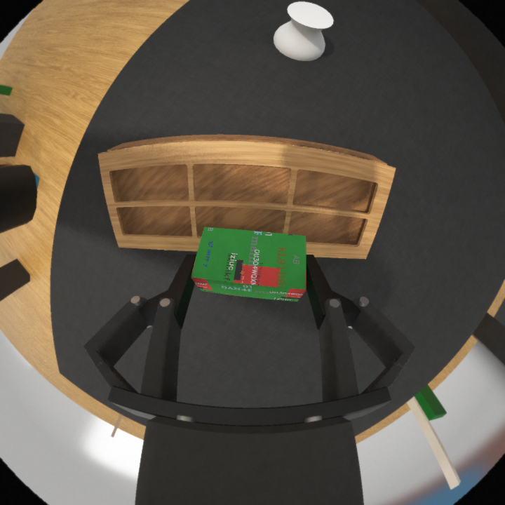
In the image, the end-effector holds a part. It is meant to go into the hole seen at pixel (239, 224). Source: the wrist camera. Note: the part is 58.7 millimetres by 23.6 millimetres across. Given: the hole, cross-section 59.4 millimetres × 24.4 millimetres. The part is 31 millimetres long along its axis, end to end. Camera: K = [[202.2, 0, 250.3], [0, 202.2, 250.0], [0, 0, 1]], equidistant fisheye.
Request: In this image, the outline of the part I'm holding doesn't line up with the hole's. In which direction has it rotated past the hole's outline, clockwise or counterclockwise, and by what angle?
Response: Counterclockwise, 3°.
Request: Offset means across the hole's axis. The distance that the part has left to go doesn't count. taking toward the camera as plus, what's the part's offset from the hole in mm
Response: -3.5 mm
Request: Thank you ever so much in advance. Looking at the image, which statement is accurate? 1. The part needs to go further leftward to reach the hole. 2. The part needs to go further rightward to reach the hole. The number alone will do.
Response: 1
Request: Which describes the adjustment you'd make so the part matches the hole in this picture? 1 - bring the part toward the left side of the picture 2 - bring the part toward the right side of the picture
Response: 1
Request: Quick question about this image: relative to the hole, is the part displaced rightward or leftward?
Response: It's displaced rightward.
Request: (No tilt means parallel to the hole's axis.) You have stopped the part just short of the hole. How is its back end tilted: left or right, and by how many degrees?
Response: Left, 6°
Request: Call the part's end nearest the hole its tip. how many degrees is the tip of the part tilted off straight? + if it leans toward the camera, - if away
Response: +28°
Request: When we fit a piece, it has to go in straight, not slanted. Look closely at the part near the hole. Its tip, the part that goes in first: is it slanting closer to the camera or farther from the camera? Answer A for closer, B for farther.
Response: A
